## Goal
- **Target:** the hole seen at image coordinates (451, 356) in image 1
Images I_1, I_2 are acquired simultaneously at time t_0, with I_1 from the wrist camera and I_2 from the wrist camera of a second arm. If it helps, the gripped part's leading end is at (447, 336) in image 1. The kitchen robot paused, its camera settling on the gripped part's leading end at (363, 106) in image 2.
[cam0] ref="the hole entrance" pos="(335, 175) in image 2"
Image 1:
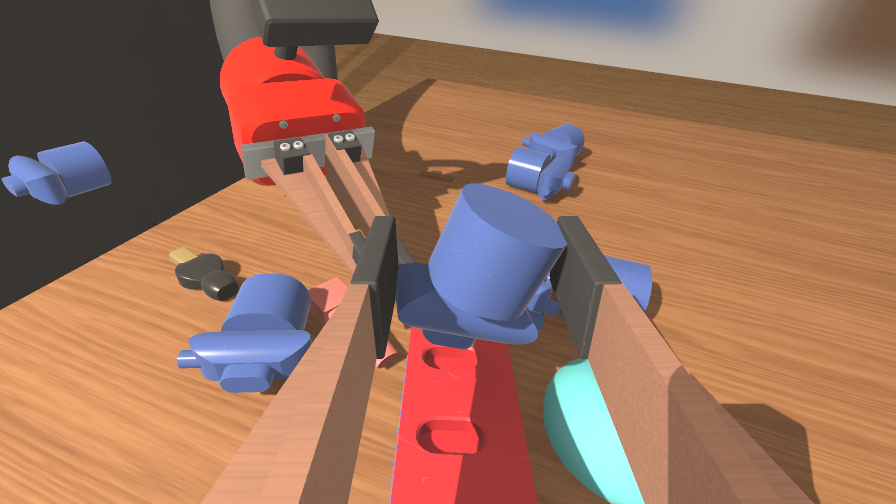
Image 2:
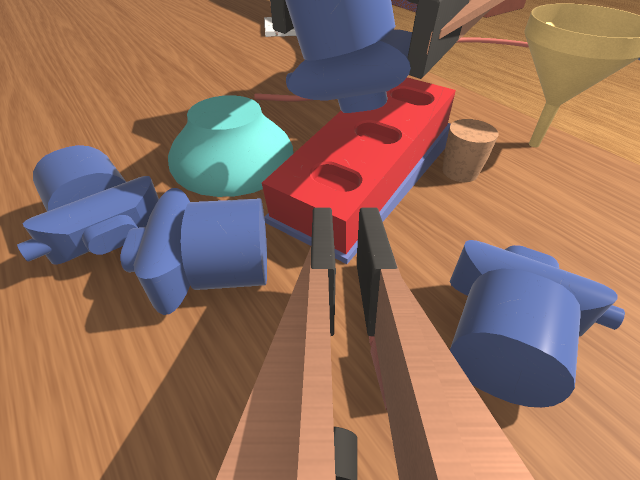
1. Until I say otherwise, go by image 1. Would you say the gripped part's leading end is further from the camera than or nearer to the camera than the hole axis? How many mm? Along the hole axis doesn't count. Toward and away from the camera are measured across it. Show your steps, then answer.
Image 1: tip at (447, 336), hole at (451, 356)
Image 2: tip at (363, 106), hole at (335, 175)
Let g be the gap along the axis, d the offset away from image 1's camera, and s the offset to the right in image 1
s ≈ -2.3 mm
In image 1 it looks 7.3 mm out along the axis: 0.73 g + 0.69 d + 0.01 s = 7.3
In image 2 it looks 30.4 mm out along the axis: 0.75 g - 0.52 d + 0.4 s = 30.4
Solving: g = 28.3 mm, d = -19.4 mm
So: 19.4 mm nearer
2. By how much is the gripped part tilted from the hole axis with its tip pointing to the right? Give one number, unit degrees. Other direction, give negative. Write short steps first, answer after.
Tip at (447, 336)
50 mm back along its center line: (504, 233)
If it were straight, that would be at (457, 221)
The difference has a component of 48.2 px to the right
At about 2.99 px/mm, that's 48.2 / 2.99 = 16.1 mm
Its back end leans asin(16.1 / 50) = 19° that way, so its tip points to the left
So: -19
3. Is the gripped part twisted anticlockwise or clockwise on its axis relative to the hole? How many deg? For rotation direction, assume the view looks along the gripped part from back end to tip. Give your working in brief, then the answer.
Across its tip, its midline runs from (422, 332) to (470, 340)
Matched to the hole, that would run from (422, 328) to (471, 344)
So it's rolled about 11° anticlockwise
So: 11° anticlockwise
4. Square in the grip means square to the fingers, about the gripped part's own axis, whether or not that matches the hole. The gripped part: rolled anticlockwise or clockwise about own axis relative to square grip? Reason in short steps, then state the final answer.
Across its tip, its midline runs from (422, 332) to (470, 340)
Square in the fingers, that would run from (422, 329) to (471, 344)
So it's rolled about 11° anticlockwise
So: Anticlockwise
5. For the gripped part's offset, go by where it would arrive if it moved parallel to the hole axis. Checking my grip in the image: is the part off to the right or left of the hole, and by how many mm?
Left, 2.3 mm
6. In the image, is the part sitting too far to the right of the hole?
No
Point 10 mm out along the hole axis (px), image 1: (452, 340)
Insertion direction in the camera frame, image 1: [-0.07, 0.87, 0.49]
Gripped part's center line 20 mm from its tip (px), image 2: (352, 60)
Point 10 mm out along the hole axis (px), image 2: (335, 159)
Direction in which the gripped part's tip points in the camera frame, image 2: [0.30, 0.75, 0.59]
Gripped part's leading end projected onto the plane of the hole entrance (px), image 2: (361, 156)
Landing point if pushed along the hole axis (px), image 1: (443, 387)
